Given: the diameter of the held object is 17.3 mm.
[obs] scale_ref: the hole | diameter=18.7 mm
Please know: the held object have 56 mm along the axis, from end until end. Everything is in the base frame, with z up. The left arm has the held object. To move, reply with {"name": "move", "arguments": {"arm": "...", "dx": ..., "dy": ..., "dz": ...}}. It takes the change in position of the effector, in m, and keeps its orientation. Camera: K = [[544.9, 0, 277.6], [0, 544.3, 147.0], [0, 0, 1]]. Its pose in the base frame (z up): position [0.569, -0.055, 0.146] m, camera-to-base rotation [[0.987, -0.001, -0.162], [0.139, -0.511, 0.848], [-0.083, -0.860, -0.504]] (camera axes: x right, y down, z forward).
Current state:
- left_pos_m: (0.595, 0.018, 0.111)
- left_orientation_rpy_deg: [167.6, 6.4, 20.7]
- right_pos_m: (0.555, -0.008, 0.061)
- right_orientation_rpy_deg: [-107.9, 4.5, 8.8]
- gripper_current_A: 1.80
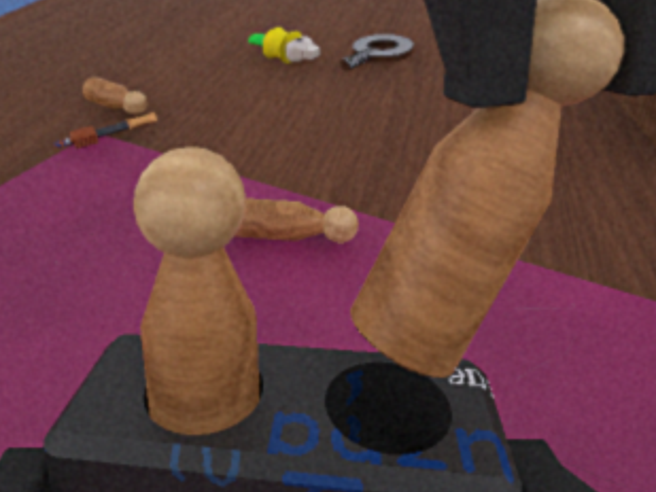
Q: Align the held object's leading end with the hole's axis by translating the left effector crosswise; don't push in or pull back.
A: {"name": "move", "arguments": {"arm": "left", "dx": -0.002, "dy": -0.004, "dz": 0.001}}
